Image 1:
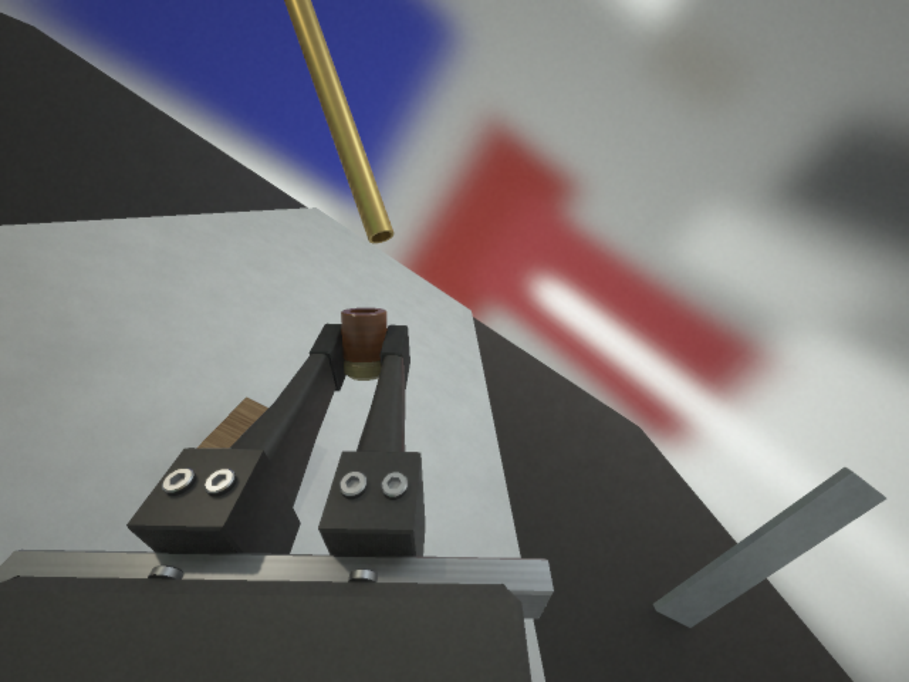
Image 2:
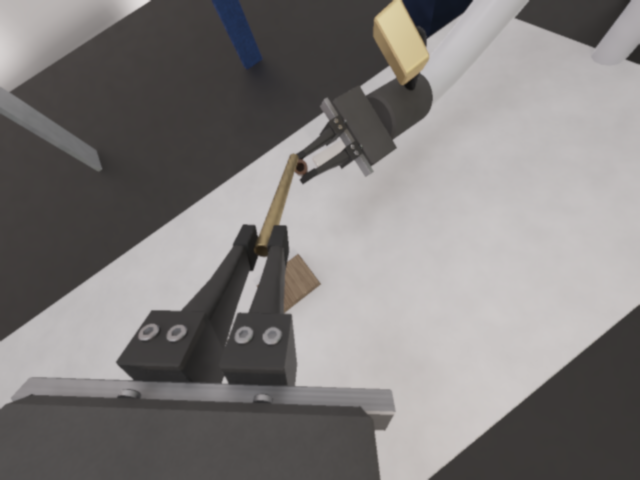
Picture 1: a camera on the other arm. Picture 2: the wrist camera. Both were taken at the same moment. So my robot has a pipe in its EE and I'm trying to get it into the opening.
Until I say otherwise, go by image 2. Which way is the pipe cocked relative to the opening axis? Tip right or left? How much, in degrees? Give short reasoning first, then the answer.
Tip at (293, 157)
50 mm back along its center line: (286, 179)
If it were straight, that would be at (287, 147)
The difference has a component of 2.9 px left
At about 1.29 px/mm, that's 2.9 / 1.29 = 2.2 mm
Its tail end leans asin(2.2 / 50) = 3° that way, so its tip points right
=> Right, 3°

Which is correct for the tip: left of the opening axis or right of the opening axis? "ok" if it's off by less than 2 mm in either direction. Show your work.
Tip at (293, 157), opening at (300, 167)
Gap along the axis ≈ 25.3 mm
Pushed straight in, it lands at (295, 161)
Its miss has a component of 4.1 px left
Scale that way ≈ 0.94 px/mm
Offset = 4.1 / 0.94 = 4.4 mm
=> Left

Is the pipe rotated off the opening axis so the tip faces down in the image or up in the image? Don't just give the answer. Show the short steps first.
Tip at (293, 157)
50 mm back along its center line: (286, 179)
If it were straight, that would be at (287, 147)
The difference has a component of 31.3 px down in the image
At about 1.34 px/mm, that's 31.3 / 1.34 = 23.4 mm
Its tail end leans asin(23.4 / 50) = 28° that way, so its tip points up in the image
=> Up

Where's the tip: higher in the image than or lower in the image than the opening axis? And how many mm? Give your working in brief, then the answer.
Tip at (293, 157), opening at (300, 167)
Gap along the axis ≈ 25.3 mm
Pushed straight in, it lands at (295, 161)
Its miss has a component of 5.2 px up in the image
Scale that way ≈ 0.97 px/mm
Offset = 5.2 / 0.97 = 5.4 mm
=> Higher, 5.4 mm

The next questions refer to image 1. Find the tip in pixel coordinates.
(381, 237)

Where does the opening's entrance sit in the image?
(364, 310)

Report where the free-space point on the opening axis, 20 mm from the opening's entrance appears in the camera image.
(361, 252)

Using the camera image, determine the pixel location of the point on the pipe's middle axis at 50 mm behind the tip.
(335, 106)

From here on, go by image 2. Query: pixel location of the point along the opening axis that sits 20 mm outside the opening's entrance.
(298, 164)

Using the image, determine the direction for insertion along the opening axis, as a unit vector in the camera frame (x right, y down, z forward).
[-0.02, -0.17, 0.99]

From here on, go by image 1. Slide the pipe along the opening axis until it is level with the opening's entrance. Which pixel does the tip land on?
(383, 311)

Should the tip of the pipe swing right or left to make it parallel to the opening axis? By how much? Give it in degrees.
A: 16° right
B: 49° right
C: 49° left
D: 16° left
D

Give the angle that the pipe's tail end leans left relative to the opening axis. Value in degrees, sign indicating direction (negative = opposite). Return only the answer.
16
